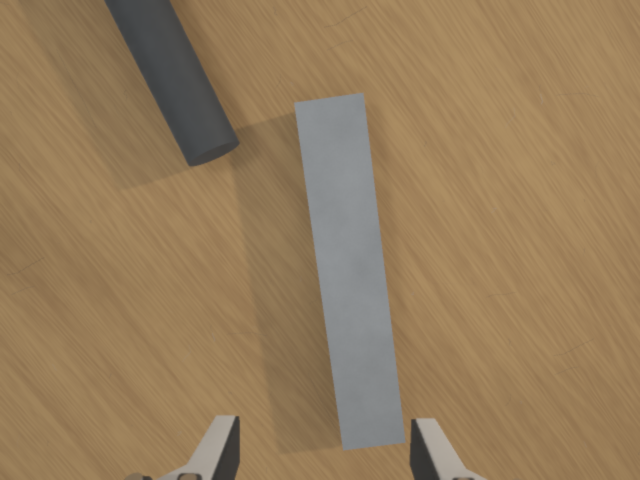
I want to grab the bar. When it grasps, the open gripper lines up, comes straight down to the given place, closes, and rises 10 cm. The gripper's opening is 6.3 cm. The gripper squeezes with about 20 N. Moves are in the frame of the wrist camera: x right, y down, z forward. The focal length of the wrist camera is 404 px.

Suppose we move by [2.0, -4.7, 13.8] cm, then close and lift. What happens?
It's held firmly, and lifts cleanly.
